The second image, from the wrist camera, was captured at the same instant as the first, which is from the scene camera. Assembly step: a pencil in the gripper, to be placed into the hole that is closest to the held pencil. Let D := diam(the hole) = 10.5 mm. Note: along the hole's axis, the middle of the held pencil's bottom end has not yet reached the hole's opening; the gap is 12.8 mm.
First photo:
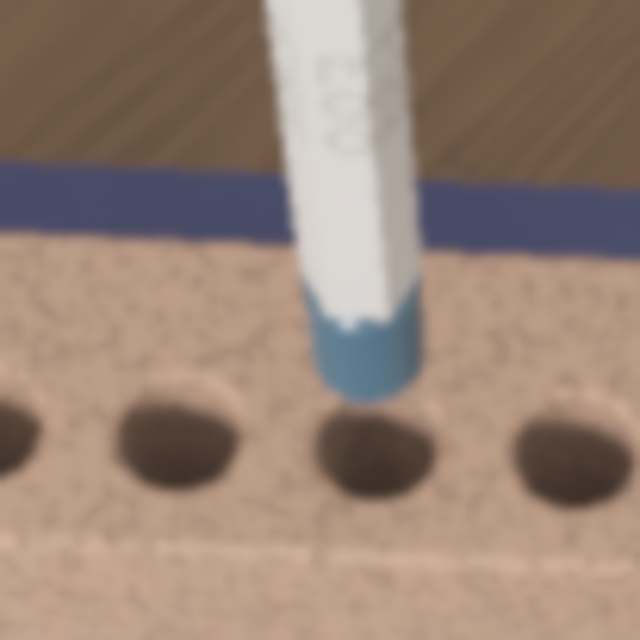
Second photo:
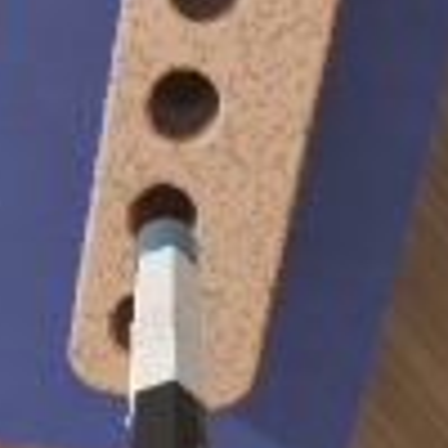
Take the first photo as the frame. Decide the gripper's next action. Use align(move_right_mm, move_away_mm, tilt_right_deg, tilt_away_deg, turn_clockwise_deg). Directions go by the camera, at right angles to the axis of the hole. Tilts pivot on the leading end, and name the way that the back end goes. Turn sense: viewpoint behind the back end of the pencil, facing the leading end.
align(-0.2, -0.4, 0, 0, 0)
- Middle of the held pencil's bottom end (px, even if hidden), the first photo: [370, 358]
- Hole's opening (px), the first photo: [376, 440]
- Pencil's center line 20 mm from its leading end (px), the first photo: [356, 224]
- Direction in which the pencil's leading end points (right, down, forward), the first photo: [-0.01, 0.30, 0.95]
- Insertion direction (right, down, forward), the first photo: [-0.01, 0.30, 0.95]
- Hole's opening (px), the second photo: [163, 220]
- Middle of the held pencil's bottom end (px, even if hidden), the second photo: [166, 248]
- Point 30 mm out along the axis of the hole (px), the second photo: [163, 286]
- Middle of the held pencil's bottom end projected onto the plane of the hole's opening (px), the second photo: [166, 221]
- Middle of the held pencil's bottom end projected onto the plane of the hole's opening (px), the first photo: [378, 436]
